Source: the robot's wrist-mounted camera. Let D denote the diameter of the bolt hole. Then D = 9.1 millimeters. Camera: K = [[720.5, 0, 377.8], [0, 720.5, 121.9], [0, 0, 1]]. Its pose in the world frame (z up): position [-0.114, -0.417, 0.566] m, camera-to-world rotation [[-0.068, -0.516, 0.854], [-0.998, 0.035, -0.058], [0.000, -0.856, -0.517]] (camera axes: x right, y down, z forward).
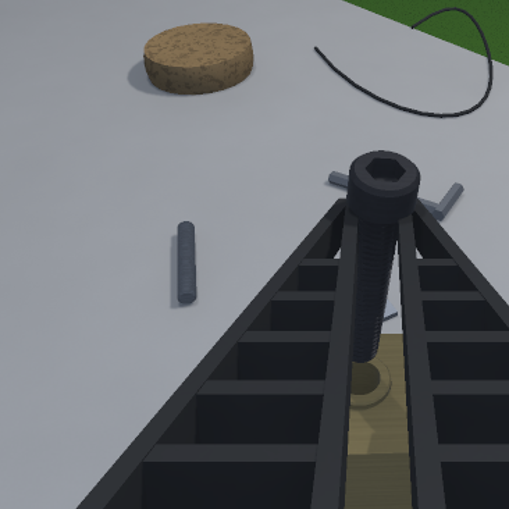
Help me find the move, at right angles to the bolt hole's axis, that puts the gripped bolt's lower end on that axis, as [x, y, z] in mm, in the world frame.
[0.1, 0.1, 0.0]
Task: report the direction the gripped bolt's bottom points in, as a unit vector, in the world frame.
[0.08, 0.10, -0.99]
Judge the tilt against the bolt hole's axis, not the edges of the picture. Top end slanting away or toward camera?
toward
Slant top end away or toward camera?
away
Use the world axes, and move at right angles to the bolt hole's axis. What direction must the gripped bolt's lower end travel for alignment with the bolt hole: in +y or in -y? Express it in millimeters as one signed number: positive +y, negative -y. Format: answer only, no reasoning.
0.1
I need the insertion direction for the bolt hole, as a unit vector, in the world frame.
[0.00, 0.00, -1.00]
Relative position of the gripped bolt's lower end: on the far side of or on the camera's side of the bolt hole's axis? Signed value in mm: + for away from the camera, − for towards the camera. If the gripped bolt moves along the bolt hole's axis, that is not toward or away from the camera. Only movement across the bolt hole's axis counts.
-0.1
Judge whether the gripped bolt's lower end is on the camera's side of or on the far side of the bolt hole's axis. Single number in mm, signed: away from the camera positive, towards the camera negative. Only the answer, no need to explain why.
-0.1
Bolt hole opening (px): (359, 377)
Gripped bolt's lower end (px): (359, 348)
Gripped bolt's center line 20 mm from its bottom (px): (369, 283)
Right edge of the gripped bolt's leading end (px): (377, 348)
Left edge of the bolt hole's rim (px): (338, 378)
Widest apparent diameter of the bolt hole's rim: 42 px
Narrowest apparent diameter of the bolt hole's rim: 34 px
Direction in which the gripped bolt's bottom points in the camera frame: [-0.11, 0.81, 0.57]
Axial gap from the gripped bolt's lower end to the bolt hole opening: 9.4 mm
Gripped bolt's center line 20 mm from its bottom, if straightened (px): (358, 277)
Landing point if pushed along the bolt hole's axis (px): (360, 378)
